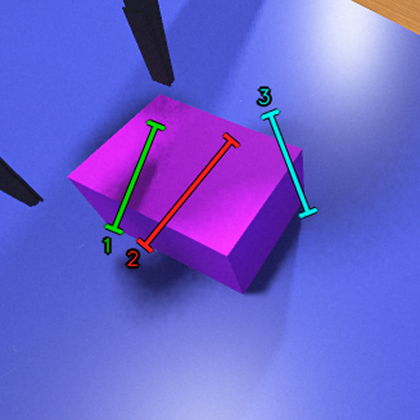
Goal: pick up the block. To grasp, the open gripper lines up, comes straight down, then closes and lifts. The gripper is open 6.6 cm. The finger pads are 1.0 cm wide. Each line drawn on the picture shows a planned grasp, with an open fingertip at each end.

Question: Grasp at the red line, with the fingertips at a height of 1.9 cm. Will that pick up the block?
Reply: Yes.
